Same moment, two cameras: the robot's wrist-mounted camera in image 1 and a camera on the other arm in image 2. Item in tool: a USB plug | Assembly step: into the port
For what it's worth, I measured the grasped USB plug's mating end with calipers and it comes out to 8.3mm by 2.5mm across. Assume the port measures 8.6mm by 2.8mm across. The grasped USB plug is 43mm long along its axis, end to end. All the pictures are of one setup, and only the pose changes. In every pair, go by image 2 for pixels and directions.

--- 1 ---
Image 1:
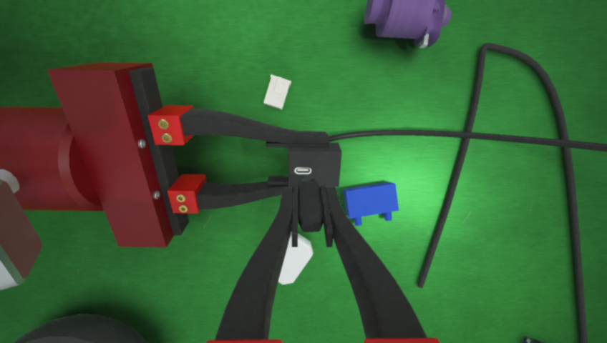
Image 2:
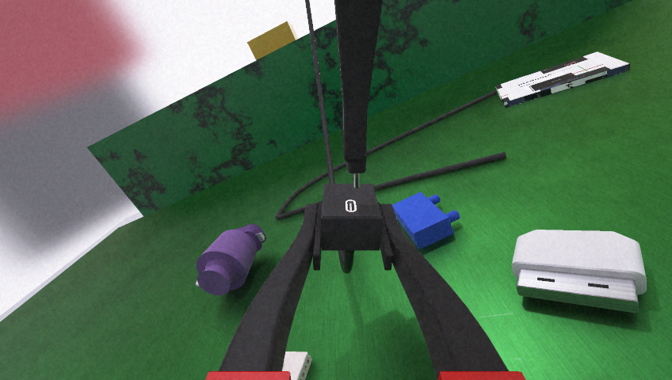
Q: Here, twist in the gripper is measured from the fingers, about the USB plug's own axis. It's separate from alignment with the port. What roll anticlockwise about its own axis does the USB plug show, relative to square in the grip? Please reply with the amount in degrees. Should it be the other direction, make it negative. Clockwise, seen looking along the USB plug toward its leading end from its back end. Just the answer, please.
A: 3

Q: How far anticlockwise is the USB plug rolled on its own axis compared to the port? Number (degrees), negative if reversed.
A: 3

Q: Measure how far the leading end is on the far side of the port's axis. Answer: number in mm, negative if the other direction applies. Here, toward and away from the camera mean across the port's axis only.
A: 2.8

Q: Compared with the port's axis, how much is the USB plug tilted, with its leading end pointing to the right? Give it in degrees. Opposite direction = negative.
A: 2
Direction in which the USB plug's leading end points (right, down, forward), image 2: [0.03, 0.90, 0.44]
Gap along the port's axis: 8.6 mm

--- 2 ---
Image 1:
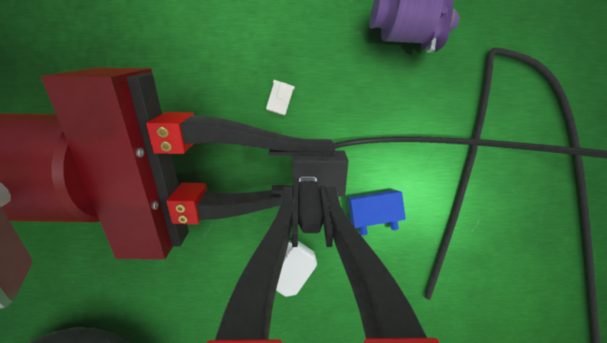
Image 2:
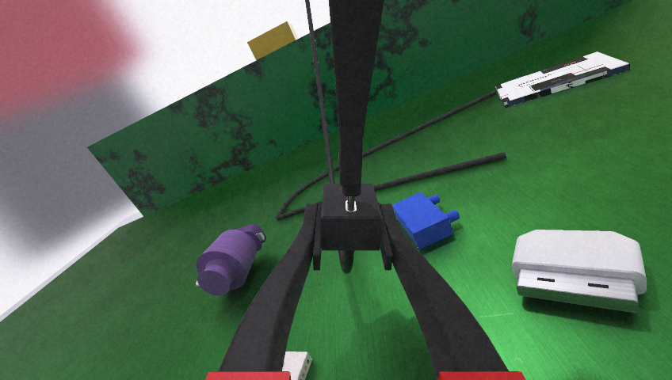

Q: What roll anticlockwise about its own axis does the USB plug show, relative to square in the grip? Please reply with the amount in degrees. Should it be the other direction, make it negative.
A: 0

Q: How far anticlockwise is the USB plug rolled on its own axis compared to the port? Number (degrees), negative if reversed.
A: 0

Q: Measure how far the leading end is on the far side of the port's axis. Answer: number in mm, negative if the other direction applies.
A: 0.0

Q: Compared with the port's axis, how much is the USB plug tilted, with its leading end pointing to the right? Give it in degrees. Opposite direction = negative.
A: 0
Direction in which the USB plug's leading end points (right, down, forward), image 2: [0.00, 0.90, 0.44]
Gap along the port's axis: 0.2 mm

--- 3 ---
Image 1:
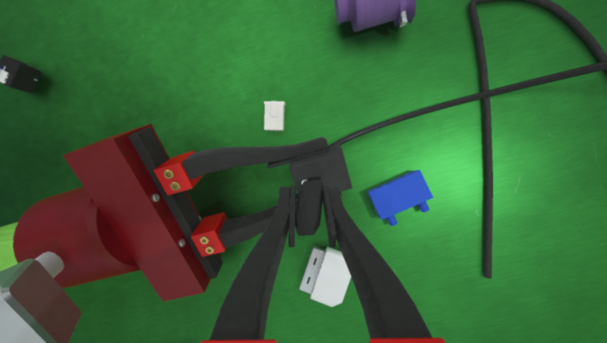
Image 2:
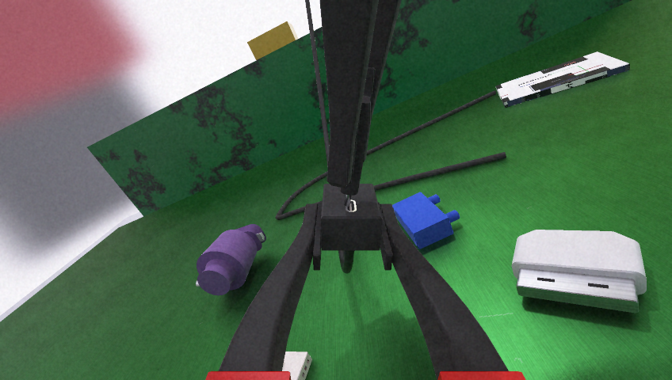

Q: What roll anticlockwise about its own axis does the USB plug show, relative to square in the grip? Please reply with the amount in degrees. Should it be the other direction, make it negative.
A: 13

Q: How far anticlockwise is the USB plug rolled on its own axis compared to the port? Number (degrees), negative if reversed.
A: -6

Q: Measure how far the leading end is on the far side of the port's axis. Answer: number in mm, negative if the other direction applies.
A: 2.7

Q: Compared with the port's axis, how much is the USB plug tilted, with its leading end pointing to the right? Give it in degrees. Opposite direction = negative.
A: -6
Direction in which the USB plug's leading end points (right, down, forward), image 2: [-0.10, 0.82, 0.57]
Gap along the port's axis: 0.7 mm
